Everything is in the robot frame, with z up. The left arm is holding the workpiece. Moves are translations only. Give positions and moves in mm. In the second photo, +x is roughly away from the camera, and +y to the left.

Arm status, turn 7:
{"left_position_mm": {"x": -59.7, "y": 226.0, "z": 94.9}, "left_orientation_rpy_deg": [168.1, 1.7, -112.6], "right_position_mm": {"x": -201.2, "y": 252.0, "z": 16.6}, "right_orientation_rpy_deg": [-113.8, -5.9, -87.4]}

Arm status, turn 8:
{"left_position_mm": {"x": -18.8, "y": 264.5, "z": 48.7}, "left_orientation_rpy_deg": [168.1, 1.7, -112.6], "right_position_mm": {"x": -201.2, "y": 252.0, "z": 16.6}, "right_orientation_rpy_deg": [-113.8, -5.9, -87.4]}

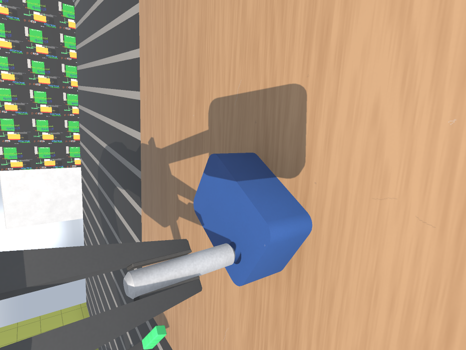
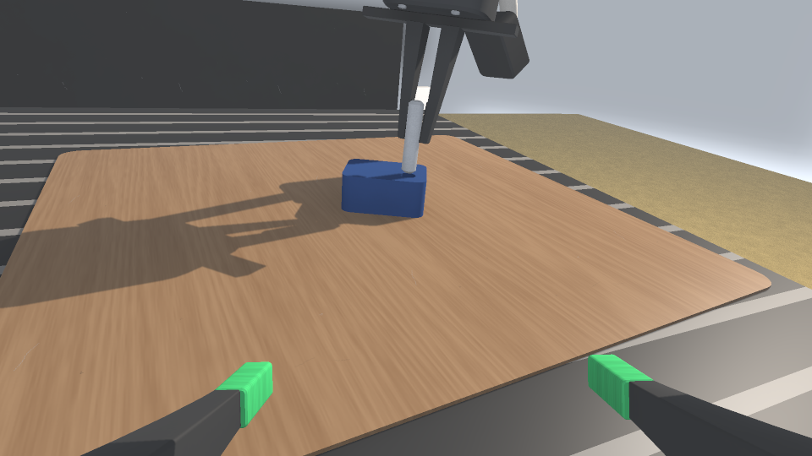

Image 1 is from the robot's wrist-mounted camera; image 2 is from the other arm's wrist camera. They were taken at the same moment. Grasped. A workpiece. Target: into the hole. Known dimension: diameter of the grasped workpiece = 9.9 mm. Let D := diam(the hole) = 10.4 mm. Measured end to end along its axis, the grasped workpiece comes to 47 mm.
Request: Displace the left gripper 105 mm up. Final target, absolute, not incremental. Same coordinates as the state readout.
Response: {"x": -18.8, "y": 264.5, "z": 153.7}
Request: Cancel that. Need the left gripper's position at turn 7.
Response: {"x": -59.7, "y": 226.0, "z": 94.9}
